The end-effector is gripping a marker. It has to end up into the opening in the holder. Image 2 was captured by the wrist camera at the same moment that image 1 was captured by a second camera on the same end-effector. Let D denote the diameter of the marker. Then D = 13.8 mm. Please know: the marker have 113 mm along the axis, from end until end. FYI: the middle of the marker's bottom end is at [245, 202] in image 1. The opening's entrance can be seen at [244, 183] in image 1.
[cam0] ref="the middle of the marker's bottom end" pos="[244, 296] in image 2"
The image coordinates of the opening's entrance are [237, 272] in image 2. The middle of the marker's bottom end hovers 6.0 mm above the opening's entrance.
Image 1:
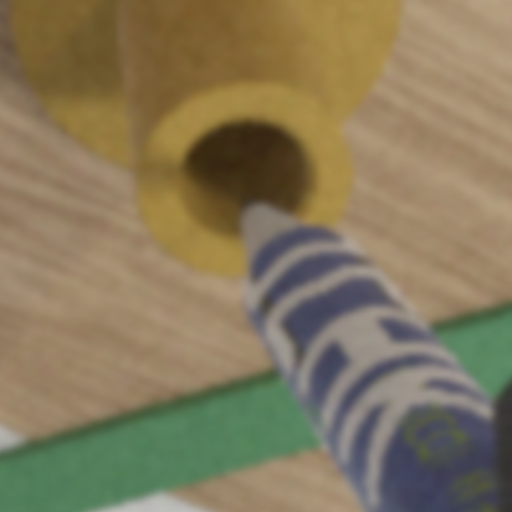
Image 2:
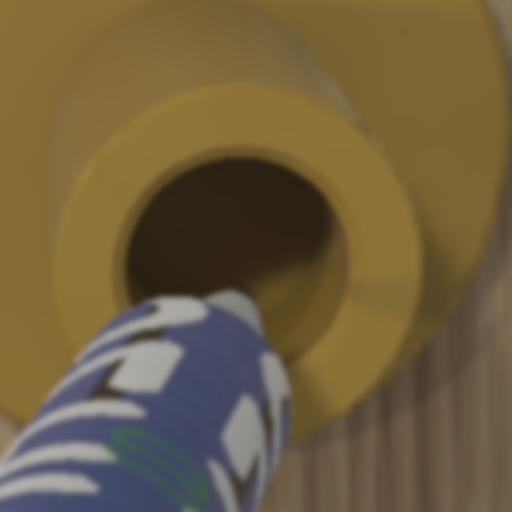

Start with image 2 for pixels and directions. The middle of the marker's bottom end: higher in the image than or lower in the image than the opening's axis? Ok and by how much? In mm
0.6 mm lower
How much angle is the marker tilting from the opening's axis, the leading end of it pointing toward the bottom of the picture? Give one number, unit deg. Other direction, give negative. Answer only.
-1
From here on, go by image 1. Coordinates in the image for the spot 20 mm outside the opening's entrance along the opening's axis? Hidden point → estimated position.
[262, 259]
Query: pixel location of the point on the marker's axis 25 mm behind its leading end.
[292, 267]
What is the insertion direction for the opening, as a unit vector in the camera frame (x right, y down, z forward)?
[-0.24, -0.60, 0.76]
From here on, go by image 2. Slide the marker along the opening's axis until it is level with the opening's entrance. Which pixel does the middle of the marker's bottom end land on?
[238, 280]
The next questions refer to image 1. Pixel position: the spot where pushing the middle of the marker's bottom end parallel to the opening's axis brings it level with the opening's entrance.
[240, 181]
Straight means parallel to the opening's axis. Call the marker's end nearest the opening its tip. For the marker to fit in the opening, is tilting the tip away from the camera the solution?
No
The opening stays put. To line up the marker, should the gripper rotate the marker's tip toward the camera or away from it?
Rotate the tip 8° toward the camera.
